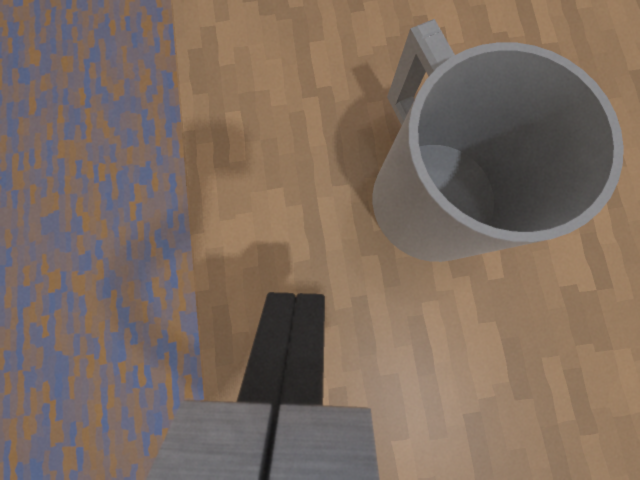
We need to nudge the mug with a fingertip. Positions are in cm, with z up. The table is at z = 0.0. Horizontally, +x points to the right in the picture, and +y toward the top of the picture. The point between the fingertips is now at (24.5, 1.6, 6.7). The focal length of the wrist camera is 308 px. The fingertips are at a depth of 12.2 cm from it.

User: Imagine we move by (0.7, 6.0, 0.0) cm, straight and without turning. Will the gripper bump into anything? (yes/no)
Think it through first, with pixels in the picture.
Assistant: Path of the gripper's tip: (296, 309) to (314, 164)
Height above the table: 6.7 cm to 6.7 cm
Nothing is in the way.
Answer: no

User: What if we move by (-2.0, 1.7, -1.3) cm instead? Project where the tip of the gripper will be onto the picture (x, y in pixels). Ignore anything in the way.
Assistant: (253, 267)

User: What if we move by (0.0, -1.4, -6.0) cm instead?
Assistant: (305, 326)

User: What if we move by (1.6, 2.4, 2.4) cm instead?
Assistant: (338, 240)

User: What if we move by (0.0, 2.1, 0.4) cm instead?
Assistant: (296, 255)

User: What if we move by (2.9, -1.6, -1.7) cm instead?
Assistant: (365, 343)

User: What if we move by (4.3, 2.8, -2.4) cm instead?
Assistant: (390, 247)

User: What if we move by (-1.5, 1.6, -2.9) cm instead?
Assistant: (271, 272)
